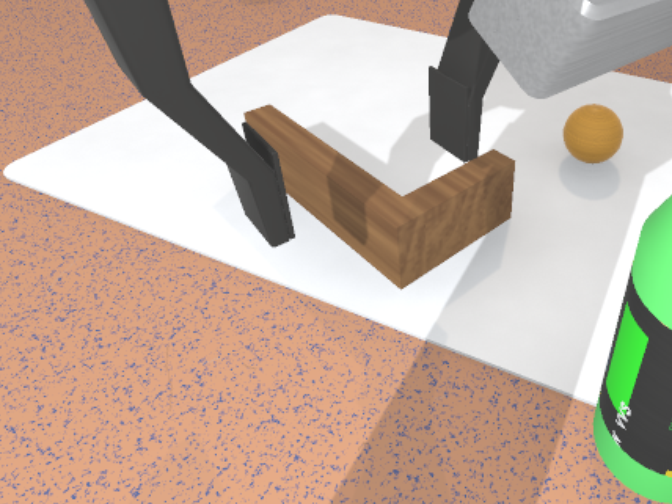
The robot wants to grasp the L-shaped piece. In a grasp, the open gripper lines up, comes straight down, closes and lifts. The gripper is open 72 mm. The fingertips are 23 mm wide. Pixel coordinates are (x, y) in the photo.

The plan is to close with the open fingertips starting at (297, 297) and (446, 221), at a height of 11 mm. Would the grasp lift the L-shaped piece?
No.
